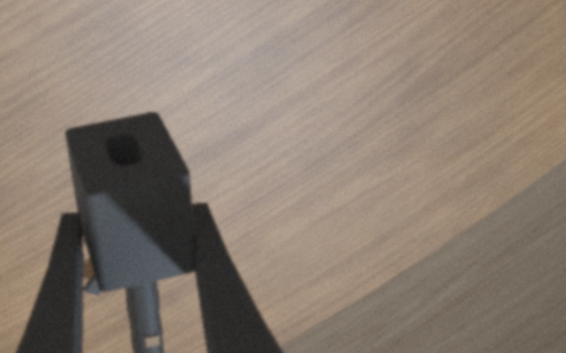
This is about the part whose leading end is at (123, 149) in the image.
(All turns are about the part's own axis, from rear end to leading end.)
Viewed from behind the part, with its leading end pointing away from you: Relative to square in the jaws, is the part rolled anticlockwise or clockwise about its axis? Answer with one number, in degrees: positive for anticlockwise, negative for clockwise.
-11
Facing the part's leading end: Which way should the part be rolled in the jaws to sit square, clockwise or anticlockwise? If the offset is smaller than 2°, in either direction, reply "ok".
clockwise
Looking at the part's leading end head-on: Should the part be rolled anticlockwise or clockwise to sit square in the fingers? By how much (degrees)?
11° clockwise
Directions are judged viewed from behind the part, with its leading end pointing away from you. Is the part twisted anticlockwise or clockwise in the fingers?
clockwise
